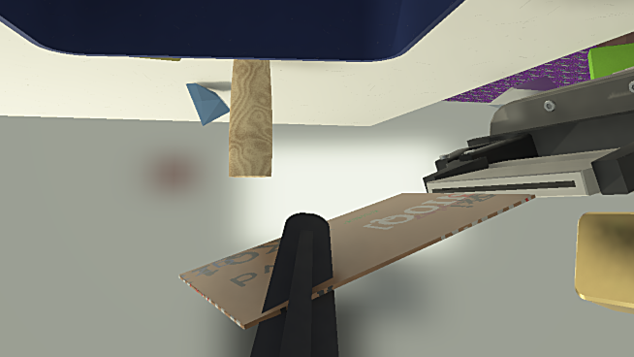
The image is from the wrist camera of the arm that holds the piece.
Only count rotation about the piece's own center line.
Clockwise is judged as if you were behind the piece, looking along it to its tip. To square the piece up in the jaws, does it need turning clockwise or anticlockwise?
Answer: Clockwise
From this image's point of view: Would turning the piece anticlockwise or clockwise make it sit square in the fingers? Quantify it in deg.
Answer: Clockwise, 30 deg
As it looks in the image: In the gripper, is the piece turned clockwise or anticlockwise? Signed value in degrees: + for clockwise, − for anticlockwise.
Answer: -30
